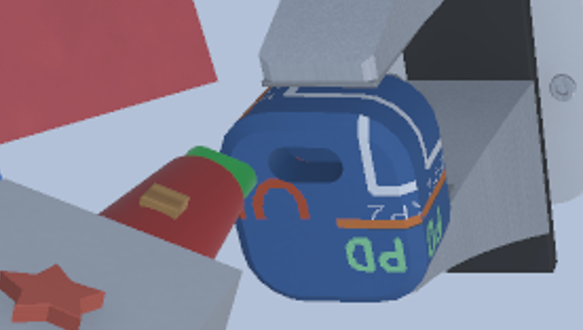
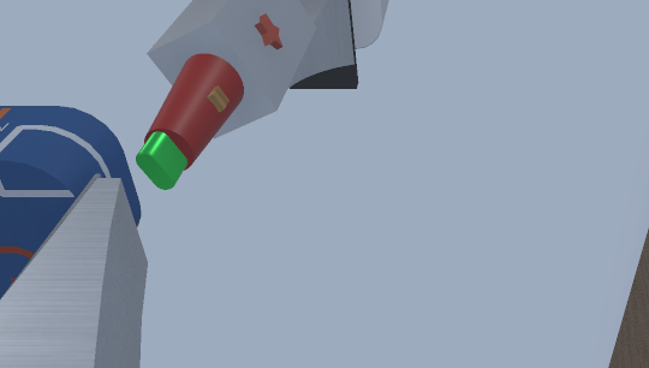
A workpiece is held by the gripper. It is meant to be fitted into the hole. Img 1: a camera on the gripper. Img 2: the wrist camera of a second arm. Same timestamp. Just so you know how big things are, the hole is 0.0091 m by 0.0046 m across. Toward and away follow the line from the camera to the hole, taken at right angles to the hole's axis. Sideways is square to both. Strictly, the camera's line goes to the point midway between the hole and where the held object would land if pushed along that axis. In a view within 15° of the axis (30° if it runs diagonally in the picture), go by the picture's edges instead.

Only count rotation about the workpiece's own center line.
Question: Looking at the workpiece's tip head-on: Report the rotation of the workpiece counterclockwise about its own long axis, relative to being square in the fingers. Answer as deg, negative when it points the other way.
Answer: 26

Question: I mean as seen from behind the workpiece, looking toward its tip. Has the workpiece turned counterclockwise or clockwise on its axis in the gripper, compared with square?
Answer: clockwise
